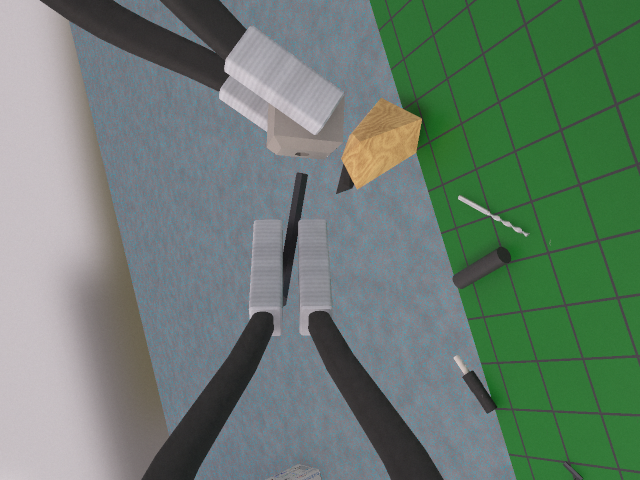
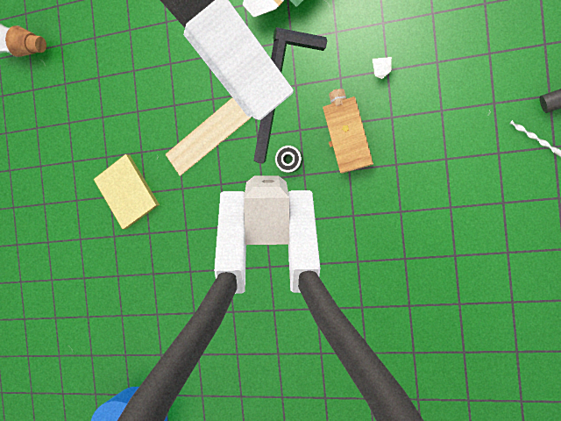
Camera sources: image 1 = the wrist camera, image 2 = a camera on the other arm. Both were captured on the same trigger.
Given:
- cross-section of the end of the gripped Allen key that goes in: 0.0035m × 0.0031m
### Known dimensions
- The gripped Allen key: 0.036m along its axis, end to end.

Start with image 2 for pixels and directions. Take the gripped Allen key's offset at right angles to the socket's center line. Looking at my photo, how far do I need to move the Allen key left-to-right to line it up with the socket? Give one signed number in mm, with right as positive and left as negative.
+2 mm
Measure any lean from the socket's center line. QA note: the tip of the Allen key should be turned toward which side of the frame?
Right
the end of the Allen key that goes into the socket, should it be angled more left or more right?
right
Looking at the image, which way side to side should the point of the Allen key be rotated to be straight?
Right
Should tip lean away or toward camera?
toward
